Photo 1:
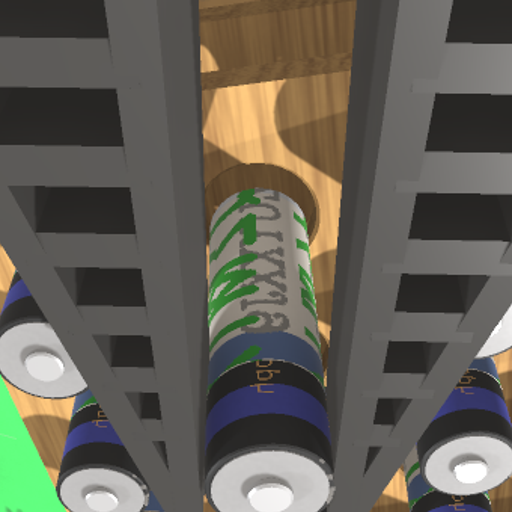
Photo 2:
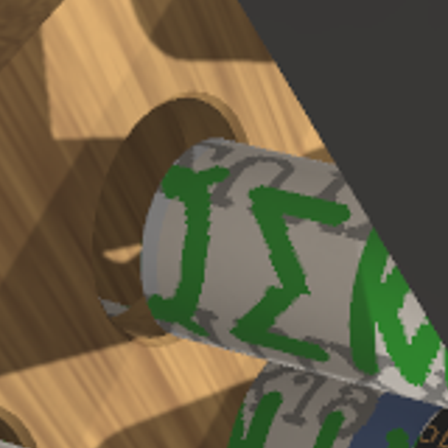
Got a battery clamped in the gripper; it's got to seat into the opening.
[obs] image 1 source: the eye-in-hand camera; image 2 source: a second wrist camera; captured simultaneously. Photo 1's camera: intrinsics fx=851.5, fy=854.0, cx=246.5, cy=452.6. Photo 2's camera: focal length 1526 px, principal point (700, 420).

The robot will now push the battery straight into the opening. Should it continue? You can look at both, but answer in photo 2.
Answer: Yes. It's lined up and straight, so guide it straight in.
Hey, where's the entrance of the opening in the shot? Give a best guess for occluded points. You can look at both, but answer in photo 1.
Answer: (258, 218)
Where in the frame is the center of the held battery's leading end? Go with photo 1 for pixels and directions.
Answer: (258, 230)
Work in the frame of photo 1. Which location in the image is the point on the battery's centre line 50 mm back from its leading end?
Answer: (270, 491)
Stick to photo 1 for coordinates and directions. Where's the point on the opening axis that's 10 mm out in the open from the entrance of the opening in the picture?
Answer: (257, 258)
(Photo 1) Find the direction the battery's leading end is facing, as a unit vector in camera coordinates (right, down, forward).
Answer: [-0.02, -0.74, 0.67]
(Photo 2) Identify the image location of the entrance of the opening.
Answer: (179, 221)
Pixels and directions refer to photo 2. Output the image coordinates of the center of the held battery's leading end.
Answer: (198, 238)
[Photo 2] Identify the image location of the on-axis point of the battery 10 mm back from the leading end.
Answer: (324, 268)
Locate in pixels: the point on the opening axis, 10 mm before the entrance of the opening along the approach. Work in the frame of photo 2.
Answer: (303, 255)
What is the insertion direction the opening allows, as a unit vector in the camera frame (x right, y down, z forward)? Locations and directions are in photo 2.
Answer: [-0.93, -0.26, 0.24]
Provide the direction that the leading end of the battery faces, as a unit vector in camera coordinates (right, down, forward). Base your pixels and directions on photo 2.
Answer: [-0.95, -0.24, 0.22]
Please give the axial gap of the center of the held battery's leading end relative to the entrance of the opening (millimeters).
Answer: 1.2 mm
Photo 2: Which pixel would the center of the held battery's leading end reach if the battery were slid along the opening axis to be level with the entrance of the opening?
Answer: (184, 234)
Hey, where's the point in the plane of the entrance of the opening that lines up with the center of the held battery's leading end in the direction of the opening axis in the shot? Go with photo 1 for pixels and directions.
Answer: (258, 225)
